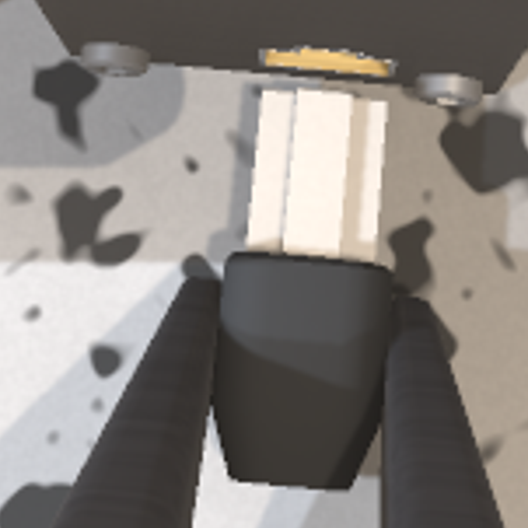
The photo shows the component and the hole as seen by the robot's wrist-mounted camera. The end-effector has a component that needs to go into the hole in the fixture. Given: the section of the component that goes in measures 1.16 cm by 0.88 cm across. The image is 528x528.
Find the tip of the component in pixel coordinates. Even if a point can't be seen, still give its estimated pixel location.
[324, 99]
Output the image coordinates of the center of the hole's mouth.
[327, 62]
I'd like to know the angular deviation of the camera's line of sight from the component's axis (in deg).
80°
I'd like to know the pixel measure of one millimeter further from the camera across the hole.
2.0
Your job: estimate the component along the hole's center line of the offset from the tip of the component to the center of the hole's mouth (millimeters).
3.5 mm
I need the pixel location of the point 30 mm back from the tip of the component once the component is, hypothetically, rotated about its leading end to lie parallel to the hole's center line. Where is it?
[293, 436]
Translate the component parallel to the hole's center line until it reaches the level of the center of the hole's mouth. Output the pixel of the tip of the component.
[327, 62]
